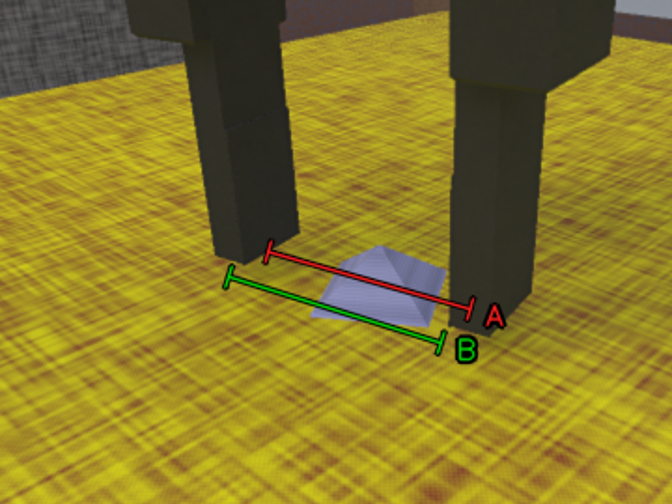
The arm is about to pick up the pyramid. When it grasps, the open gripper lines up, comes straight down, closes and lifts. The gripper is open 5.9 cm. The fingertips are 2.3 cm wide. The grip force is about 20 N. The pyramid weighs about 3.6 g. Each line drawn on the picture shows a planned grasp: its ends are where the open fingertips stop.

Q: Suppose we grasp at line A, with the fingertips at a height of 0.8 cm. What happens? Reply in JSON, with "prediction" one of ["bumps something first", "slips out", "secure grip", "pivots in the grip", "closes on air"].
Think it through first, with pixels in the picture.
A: Open fingertips: (268, 251) and (470, 309)
Way in: clear.
The fingers overlap it by 0.5 cm from their tips.
They meet a corner or a slope.
That's too steep for friction to hold.
Answer: {"prediction": "slips out"}
